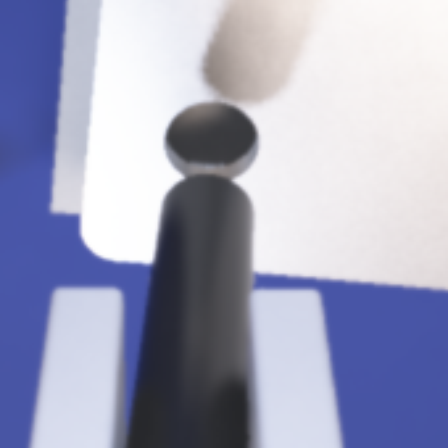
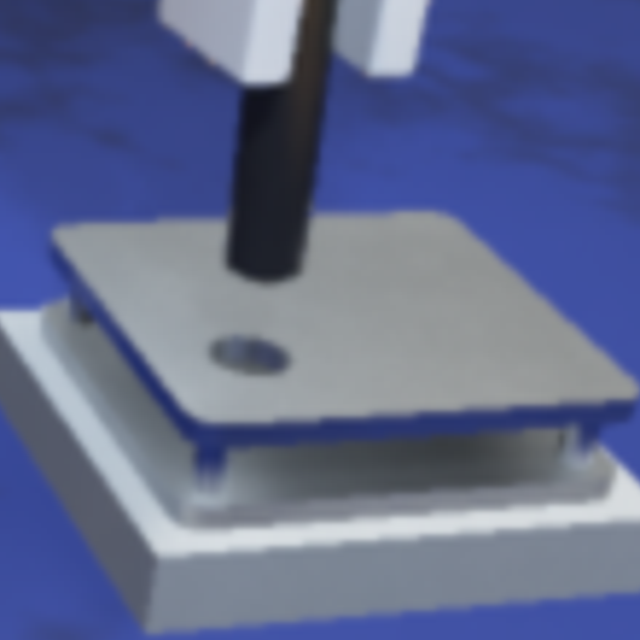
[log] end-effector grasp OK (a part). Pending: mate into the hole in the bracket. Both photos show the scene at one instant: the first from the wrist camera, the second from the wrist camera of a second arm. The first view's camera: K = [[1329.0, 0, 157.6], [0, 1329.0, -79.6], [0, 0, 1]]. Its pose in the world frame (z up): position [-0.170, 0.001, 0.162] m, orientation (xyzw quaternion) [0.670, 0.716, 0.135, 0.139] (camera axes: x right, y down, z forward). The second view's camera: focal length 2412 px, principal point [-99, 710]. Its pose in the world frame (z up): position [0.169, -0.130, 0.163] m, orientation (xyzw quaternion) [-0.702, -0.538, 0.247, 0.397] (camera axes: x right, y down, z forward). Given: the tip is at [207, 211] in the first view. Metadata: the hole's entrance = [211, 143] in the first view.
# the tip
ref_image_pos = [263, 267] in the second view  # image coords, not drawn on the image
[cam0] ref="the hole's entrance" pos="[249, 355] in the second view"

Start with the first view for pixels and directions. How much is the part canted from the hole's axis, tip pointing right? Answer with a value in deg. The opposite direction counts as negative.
4
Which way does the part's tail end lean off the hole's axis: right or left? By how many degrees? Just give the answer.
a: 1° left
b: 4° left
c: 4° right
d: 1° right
b
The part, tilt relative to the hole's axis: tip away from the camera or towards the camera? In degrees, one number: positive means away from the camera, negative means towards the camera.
1
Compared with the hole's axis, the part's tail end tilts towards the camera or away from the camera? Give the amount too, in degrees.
Towards, 1°
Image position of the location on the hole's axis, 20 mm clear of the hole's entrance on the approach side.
[214, 246]
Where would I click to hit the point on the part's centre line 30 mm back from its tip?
[191, 406]
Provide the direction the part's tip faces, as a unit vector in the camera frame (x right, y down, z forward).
[0.08, -0.37, 0.92]
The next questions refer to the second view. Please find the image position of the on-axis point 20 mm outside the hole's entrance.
[274, 210]
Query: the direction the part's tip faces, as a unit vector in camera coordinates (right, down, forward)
[-0.02, 0.82, 0.58]
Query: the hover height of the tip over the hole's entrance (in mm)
12.7 mm
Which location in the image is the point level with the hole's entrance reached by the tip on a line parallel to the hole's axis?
[247, 358]
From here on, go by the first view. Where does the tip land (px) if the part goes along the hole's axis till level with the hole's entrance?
[205, 149]
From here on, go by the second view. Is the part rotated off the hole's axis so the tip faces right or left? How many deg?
Right, 3°
